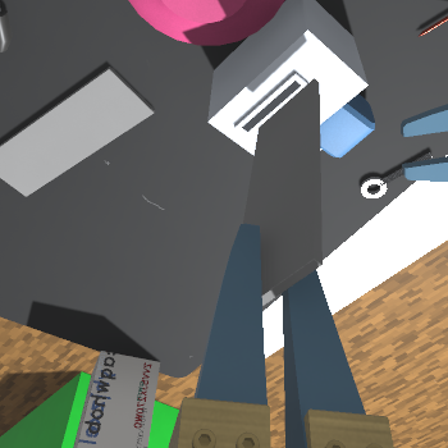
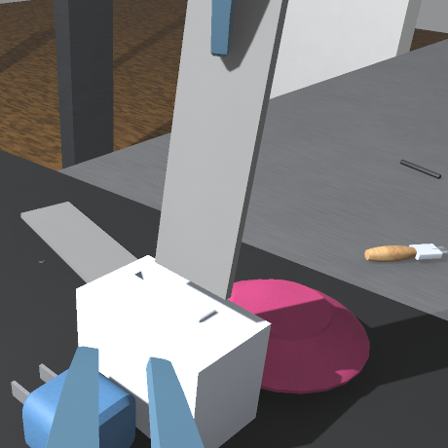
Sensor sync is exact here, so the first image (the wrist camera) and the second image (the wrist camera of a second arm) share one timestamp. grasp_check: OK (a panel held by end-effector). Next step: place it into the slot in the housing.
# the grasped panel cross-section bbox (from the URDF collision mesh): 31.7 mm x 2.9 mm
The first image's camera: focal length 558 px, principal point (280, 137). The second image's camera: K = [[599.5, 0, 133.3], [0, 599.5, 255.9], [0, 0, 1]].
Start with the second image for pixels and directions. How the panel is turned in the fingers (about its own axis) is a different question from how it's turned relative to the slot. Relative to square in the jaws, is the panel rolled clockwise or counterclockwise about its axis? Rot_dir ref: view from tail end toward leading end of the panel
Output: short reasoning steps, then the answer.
Across its leading end, its midline runs from (157, 261) to (227, 299)
Square in the fingers, that would run from (146, 269) to (237, 289)
So it's rolled about 29° clockwise
Answer: Clockwise

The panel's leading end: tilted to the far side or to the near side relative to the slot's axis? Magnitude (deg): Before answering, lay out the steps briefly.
If it were straight, the panel would be seen about 57° from end-on
It's seen about 62° from end-on
Its tail end leans 62 - 57 = 5° to the far side, so its leading end points to the near side
Answer: Near side, 5°

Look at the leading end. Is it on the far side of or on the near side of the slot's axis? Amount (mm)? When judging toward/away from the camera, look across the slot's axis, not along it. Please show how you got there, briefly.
The second image: leading end at (191, 279), slot at (168, 291)
The first image: leading end at (288, 105), slot at (270, 107)
Let g be the gap along the axis, d the offset away from the second image's camera, and s the offset to the right in the second image
s ≈ 7.5 mm
In the second image it looks 4.4 mm out along the axis: 0.83 g + 0.56 d - 0.01 s = 4.4
In the first image it looks 7.0 mm across the axis (right is positive): -1.0 d + 0.08 s = 7.0
Solving: g = 9.7 mm, d = -6.4 mm
Answer: Near side, 6.4 mm

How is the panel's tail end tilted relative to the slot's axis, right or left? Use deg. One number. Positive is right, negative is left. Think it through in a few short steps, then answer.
Leading end at (191, 279)
50 mm back along its center line: (214, 134)
If it were straight, that would be at (201, 137)
The difference has a component of 12.5 px right
At about 3.37 px/mm, that's 12.5 / 3.37 = 3.7 mm
Its tail end leans asin(3.7 / 50) = 4° that way, so its leading end points left
Answer: 4

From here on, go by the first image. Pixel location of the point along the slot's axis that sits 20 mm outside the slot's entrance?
(271, 135)

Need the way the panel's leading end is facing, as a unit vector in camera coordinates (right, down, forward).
[0.05, -0.53, 0.84]

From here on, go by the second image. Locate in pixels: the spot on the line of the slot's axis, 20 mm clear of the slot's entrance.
(171, 242)

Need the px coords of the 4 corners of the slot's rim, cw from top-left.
(134, 274), (141, 270), (206, 309), (199, 313)

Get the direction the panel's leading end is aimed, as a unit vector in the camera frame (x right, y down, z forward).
[-0.10, 0.89, 0.44]

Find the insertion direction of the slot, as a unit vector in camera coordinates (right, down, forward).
[-0.01, 0.86, 0.52]

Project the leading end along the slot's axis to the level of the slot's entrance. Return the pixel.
(189, 302)

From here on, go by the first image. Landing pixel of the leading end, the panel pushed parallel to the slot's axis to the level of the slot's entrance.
(287, 92)

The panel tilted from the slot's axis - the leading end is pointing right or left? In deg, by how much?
Right, 5°
